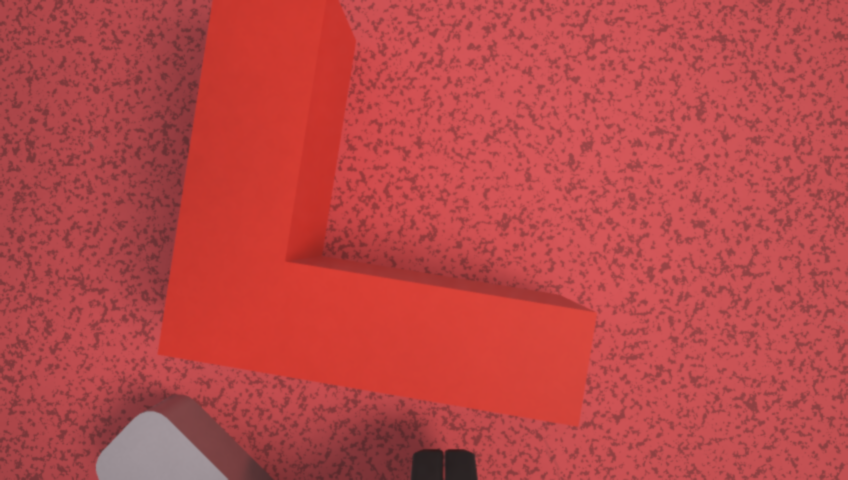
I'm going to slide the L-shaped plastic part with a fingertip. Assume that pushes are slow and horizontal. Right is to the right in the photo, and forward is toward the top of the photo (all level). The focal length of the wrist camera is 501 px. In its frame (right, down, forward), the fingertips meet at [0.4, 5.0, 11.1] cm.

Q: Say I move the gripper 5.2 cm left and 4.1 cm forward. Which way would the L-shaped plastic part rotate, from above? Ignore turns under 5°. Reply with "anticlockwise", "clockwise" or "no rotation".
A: clockwise

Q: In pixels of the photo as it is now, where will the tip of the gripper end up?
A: [212, 280]

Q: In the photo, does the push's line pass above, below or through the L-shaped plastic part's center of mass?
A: Below it
